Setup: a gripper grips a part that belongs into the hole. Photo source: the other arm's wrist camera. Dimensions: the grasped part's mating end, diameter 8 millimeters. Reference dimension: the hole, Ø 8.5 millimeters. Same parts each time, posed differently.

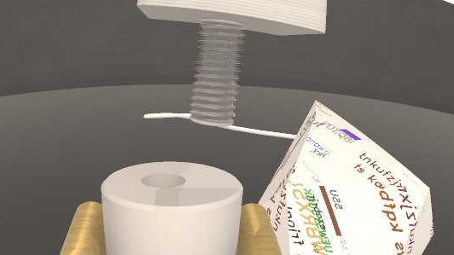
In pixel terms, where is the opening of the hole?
[163, 180]
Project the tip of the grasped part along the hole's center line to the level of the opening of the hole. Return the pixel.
[208, 184]
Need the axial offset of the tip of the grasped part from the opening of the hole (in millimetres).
11.8

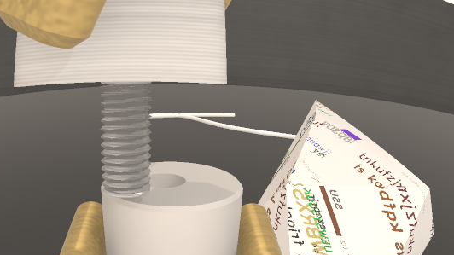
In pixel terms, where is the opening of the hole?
[163, 180]
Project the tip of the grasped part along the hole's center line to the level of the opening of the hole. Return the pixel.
[126, 200]
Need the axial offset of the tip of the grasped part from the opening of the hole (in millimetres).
1.7

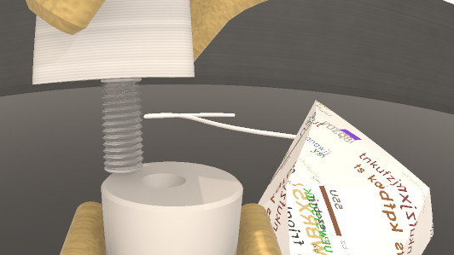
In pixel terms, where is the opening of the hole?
[163, 180]
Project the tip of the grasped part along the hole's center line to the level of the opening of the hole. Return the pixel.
[124, 174]
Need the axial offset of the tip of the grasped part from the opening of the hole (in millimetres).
1.1

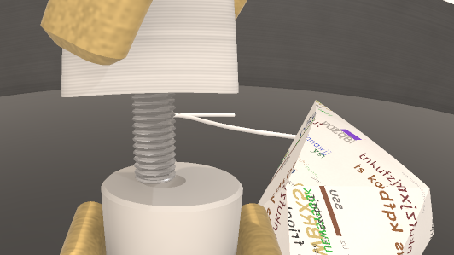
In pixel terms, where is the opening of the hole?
[163, 180]
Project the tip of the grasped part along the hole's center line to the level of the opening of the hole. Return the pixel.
[155, 178]
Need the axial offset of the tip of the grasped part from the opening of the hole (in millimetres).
0.3

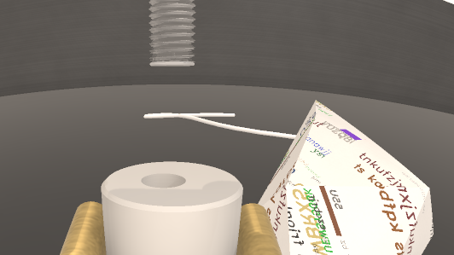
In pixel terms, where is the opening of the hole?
[163, 180]
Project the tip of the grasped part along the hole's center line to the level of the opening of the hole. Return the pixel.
[170, 180]
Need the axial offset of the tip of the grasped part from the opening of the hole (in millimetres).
21.4

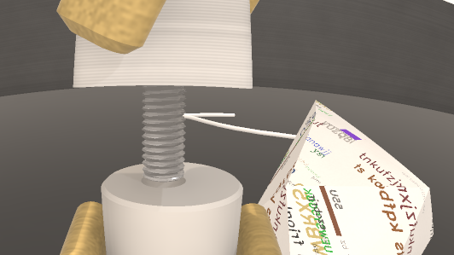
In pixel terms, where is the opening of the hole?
[163, 180]
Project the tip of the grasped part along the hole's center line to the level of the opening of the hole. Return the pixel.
[163, 180]
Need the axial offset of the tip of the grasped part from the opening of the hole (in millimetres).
0.9

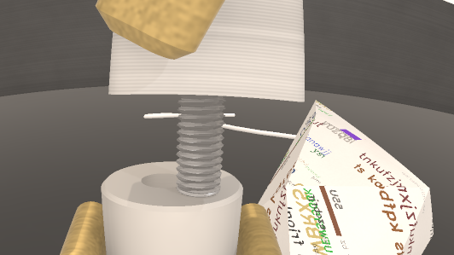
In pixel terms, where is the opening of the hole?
[163, 180]
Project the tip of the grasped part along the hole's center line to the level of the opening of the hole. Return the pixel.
[198, 190]
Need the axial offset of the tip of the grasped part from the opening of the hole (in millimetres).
0.1

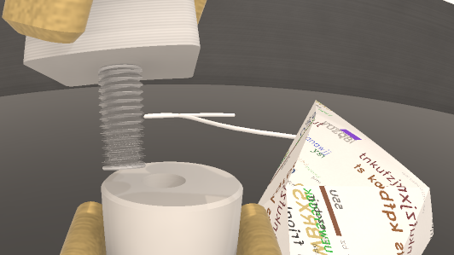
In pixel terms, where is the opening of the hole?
[163, 180]
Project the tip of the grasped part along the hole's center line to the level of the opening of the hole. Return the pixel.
[125, 187]
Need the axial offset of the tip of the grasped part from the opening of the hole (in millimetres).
3.6
